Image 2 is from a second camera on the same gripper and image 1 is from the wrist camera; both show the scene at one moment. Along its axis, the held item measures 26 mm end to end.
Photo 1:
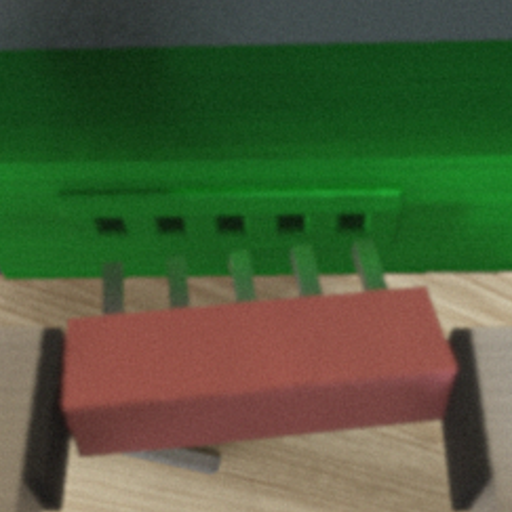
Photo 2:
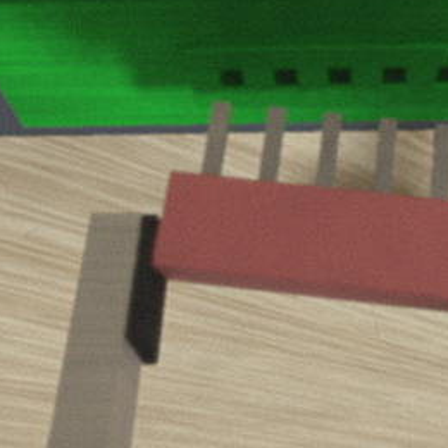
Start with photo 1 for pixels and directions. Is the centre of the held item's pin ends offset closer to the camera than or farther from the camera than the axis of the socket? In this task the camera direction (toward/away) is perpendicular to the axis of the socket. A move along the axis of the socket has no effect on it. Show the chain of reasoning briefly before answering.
Photo 1: leading end at [239, 258], socket at [232, 225]
Photo 2: leading end at [332, 117], socket at [339, 78]
Let g be the gap along the axis, d the offset away from photo 1's camera, and s the offset to the right in photo 1
s ≈ 1.0 mm
In photo 1 it looks 4.1 mm out along the axis: 0.79 g + 0.61 d = 4.1
In photo 2 it looks 5.3 mm out along the axis: 0.73 g - 0.68 d - 0.05 s = 5.3
Solving: g = 6.2 mm, d = -1.3 mm
=> closer

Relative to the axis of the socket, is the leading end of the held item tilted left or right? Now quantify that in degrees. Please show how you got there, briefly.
Leading end at [239, 258]
20 mm back along its center line: [257, 376]
If it were straight, that would be at [237, 398]
The difference has a component of 19.3 px right
At about 8.77 px/mm, that's 19.3 / 8.77 = 2.2 mm
Its rear end leans asin(2.2 / 20) = 6° that way, so its leading end points left
=> left, 6°

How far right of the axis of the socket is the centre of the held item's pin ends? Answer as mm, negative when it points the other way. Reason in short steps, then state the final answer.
Leading end at [239, 258], socket at [232, 225]
Gap along the axis ≈ 6.2 mm
Pushed straight in, it lands at [239, 219]
Its miss has a component of 7.3 px right
Scale that way ≈ 7.59 px/mm
Offset = 7.3 / 7.59 = 1.0 mm
=> 1.0

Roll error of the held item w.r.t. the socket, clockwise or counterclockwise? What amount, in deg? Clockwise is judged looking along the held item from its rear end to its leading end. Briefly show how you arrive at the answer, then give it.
Across its leading end, its midline runs from [103, 270] to [371, 246]
Matched to the socket, that would run from [104, 272] to [372, 243]
So it's rolled about 1° clockwise
=> clockwise, 1°

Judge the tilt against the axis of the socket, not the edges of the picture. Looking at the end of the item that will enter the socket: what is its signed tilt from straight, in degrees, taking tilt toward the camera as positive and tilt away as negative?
-13°

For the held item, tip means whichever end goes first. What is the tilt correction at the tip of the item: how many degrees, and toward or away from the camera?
13° toward the camera
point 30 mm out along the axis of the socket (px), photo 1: [228, 433]
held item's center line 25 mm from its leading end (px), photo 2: [312, 286]
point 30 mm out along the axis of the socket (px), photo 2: [343, 260]
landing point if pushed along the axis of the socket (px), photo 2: [332, 84]

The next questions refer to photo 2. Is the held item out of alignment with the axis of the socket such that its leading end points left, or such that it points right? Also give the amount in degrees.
right, 7°

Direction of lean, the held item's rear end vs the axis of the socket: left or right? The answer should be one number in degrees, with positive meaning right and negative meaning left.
-7

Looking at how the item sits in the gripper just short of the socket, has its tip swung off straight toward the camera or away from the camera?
Its tip has swung 13° toward the camera.

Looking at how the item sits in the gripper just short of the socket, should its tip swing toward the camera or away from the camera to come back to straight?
Its tip should swing 13° away from the camera.
